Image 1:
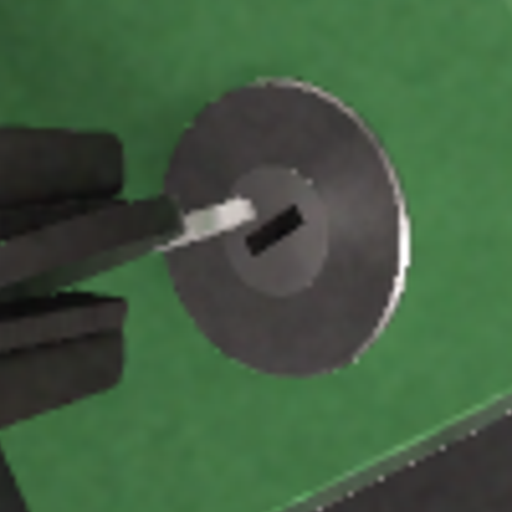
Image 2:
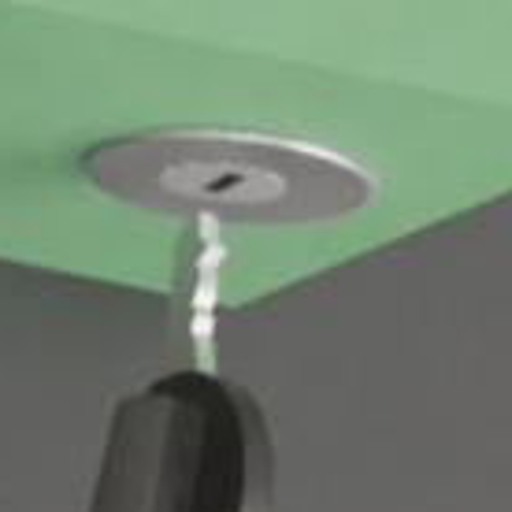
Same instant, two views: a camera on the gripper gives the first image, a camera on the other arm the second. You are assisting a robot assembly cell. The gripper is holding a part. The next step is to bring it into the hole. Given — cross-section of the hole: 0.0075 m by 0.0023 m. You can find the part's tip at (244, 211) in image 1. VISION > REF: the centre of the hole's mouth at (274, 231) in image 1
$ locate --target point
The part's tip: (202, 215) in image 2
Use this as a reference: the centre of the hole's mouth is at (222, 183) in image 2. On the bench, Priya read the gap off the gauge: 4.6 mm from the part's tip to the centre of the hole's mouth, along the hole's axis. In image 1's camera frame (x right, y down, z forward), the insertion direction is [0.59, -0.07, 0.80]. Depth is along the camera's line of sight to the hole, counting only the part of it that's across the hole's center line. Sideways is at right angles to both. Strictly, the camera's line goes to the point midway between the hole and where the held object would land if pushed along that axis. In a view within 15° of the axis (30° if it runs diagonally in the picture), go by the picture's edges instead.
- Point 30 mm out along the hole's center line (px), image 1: (66, 270)
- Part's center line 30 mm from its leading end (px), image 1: (36, 269)
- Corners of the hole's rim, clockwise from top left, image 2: (198, 189), (227, 172), (248, 176), (217, 193)
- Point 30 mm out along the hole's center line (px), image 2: (184, 440)
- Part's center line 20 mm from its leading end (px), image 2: (189, 389)
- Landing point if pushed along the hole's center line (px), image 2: (207, 176)
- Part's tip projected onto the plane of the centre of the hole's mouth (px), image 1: (272, 207)
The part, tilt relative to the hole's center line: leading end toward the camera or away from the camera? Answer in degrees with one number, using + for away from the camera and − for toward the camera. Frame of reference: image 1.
2
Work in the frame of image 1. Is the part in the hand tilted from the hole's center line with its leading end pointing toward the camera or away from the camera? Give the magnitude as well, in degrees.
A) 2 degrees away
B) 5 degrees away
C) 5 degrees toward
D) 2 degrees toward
A
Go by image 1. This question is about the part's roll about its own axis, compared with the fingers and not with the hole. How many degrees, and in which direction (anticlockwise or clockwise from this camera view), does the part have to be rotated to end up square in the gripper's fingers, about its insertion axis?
24°, clockwise
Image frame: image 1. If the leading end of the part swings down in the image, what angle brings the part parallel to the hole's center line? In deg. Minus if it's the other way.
4
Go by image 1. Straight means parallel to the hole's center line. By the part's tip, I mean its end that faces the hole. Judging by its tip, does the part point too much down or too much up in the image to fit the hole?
up
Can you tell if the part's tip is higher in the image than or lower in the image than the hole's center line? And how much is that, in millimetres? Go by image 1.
Higher, 2.4 mm
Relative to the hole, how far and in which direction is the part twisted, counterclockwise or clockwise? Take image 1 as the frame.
It's twisted 9° clockwise.
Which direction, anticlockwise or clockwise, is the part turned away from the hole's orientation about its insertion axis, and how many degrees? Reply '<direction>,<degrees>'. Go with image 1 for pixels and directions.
clockwise,9
